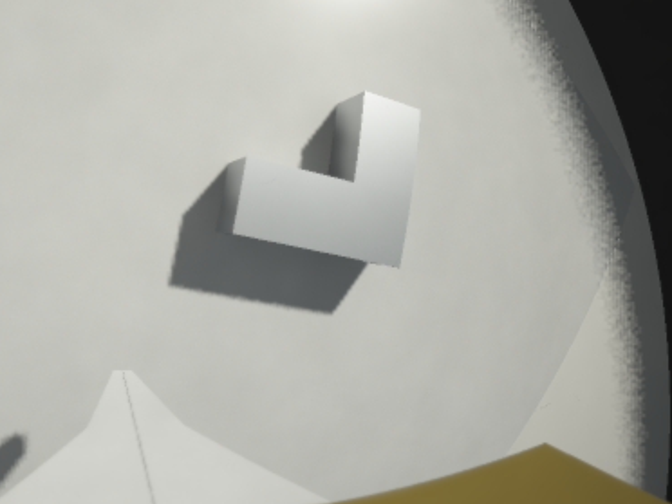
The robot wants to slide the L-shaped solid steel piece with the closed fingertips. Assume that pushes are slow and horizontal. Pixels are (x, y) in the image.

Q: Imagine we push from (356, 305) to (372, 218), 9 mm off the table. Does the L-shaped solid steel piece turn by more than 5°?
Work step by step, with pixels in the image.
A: In the image, it goes mostly up.
The center of mass is at (336, 191). Projected to the push's height, it's at (332, 192).
The push's line passes right of the center of mass.
Pushing up, right of the center of mass, turns it counterclockwise.
Answer: Yes
